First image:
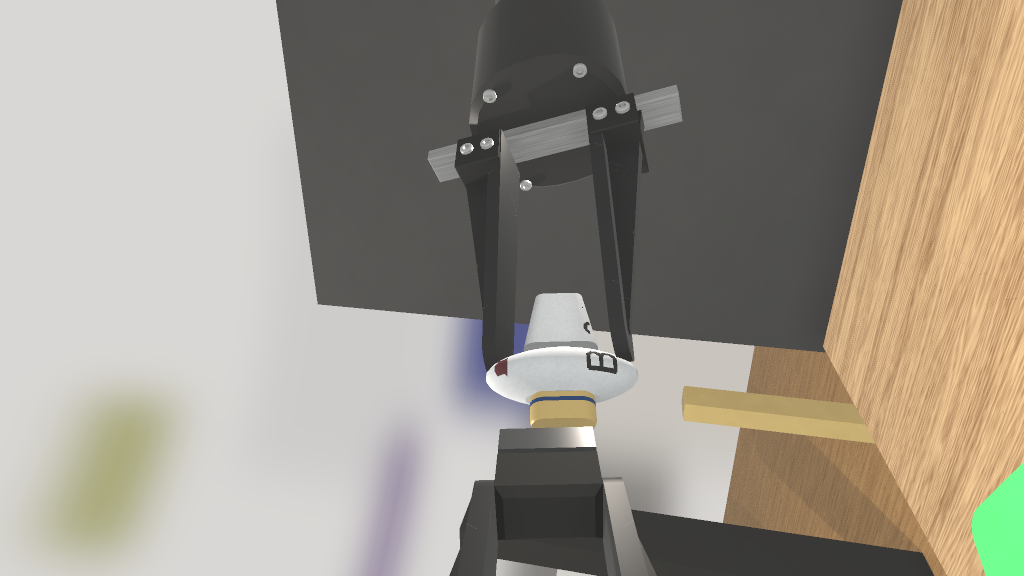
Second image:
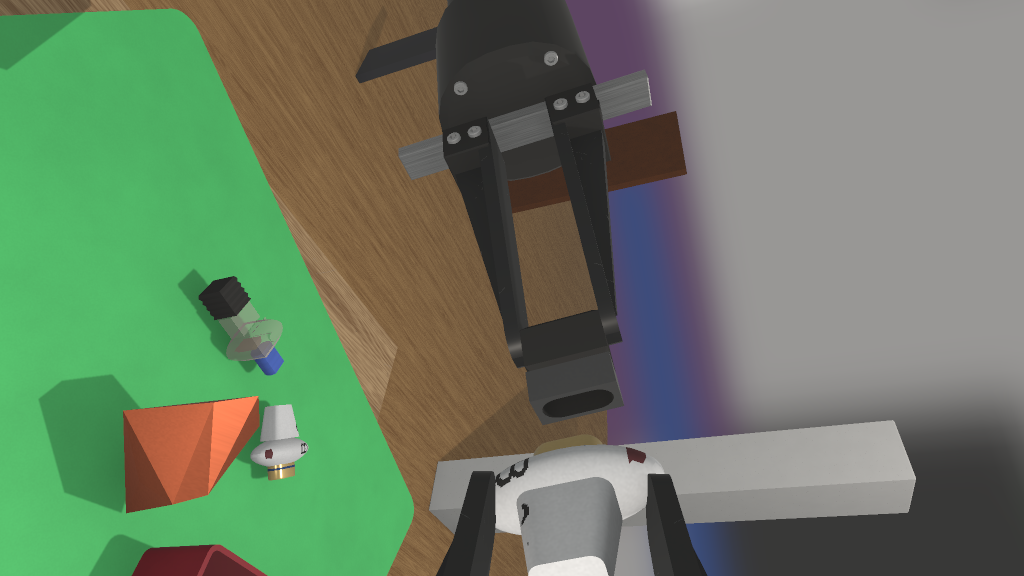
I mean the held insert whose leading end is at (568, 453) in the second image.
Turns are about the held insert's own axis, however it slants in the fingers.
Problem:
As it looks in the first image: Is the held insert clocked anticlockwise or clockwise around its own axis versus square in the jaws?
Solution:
Clockwise
